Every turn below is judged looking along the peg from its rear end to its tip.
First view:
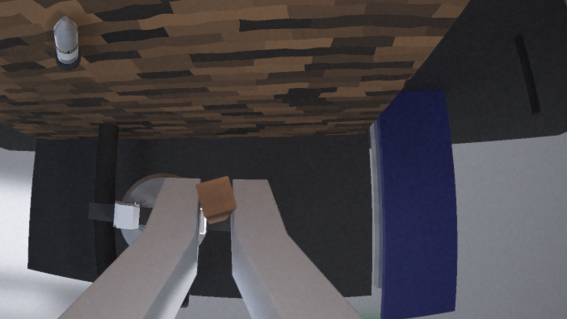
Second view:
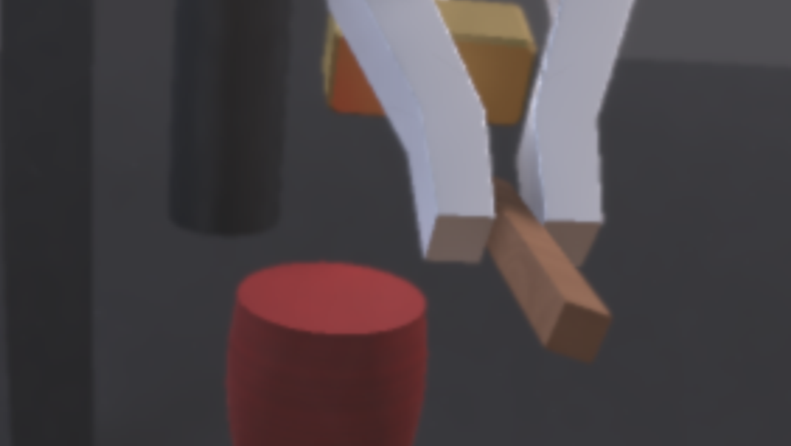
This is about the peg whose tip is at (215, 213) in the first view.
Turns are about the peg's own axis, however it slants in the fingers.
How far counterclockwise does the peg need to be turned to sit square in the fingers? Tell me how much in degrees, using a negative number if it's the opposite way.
-16.7
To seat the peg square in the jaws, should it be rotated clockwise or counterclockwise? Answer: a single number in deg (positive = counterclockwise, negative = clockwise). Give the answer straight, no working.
-16.7
